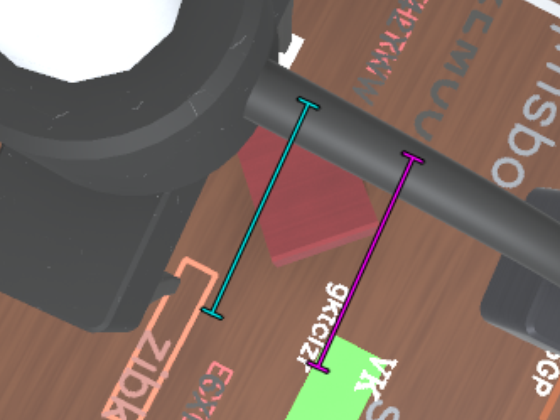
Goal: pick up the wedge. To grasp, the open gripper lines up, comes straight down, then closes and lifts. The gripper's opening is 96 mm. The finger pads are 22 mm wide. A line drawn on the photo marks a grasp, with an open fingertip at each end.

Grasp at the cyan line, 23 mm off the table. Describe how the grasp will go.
It slips out of the fingers as they lift.
